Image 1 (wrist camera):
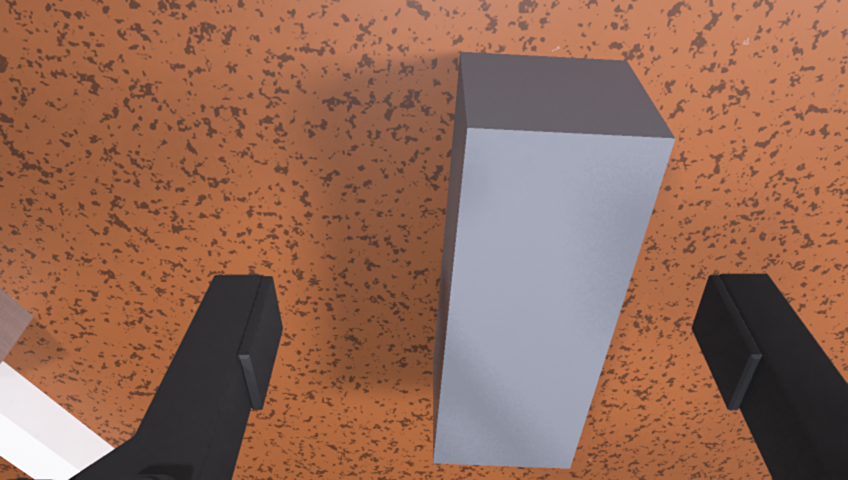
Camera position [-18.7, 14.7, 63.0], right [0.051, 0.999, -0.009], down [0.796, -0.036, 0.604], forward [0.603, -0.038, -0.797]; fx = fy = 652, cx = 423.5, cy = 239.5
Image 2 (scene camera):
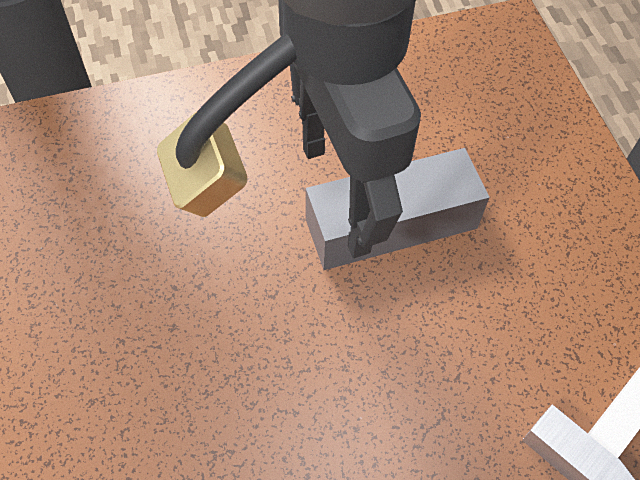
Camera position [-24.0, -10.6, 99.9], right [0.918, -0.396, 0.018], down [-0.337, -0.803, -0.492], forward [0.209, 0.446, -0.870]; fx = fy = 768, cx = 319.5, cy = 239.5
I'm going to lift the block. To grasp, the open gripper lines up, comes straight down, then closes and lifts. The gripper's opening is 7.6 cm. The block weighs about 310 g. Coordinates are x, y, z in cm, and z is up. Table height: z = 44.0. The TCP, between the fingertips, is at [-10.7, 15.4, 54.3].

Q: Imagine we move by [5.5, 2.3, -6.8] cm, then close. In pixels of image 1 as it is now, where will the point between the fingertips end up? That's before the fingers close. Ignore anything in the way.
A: [546, 281]

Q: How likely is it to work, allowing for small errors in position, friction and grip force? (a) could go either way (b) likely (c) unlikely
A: b

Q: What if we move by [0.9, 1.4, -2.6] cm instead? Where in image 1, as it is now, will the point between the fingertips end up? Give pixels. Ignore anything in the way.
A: [540, 249]

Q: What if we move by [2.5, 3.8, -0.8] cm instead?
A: [664, 358]
